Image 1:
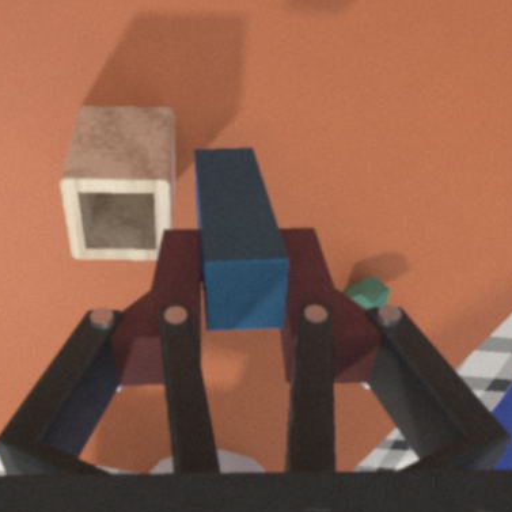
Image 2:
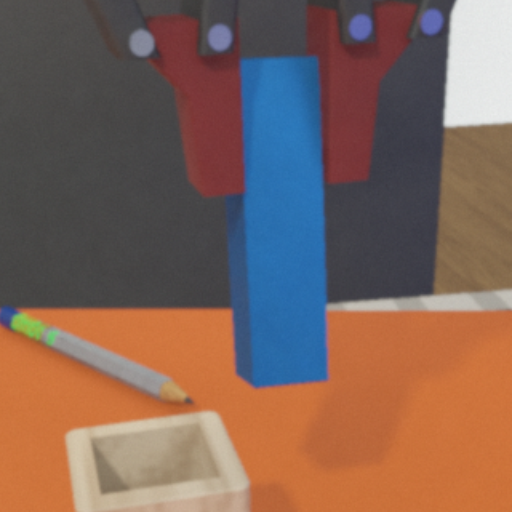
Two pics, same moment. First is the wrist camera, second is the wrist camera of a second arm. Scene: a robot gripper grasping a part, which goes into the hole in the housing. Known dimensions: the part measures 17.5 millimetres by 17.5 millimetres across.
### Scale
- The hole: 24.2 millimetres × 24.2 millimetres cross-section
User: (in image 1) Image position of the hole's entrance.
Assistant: (118, 222)
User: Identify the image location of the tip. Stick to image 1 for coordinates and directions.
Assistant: (223, 175)
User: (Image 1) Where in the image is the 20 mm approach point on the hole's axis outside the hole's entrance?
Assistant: (112, 263)
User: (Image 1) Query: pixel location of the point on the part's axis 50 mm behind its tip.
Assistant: (238, 254)
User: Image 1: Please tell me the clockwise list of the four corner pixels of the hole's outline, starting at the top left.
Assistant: (77, 192), (154, 193), (156, 249), (85, 248)
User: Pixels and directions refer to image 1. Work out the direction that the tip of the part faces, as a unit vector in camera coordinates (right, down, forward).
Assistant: [-0.05, -0.51, 0.86]
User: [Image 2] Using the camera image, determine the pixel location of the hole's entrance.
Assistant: (152, 456)
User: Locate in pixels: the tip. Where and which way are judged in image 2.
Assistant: (280, 378)
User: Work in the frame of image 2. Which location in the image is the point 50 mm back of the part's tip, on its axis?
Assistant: (270, 155)
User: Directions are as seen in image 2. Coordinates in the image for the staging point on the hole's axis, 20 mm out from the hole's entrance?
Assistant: (144, 369)
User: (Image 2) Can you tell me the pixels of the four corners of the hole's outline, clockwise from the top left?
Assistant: (90, 437), (198, 422), (221, 477), (100, 495)
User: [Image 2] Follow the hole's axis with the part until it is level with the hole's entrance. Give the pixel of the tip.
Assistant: (280, 391)
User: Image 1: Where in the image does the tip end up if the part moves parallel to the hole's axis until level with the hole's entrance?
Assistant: (223, 168)
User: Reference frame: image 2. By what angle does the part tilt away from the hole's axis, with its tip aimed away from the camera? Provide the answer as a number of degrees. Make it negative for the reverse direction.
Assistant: -14
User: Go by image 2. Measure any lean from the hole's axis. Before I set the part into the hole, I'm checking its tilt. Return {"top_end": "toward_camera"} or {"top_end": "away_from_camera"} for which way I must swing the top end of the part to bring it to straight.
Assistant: {"top_end": "toward_camera"}
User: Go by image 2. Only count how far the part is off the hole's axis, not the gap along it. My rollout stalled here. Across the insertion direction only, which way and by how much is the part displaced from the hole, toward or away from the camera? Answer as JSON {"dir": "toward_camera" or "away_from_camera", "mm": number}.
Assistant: {"dir": "away_from_camera", "mm": 27.5}
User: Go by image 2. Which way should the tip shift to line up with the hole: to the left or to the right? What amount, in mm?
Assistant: Left, 29.1 mm
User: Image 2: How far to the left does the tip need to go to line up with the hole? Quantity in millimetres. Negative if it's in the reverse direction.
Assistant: +29.1
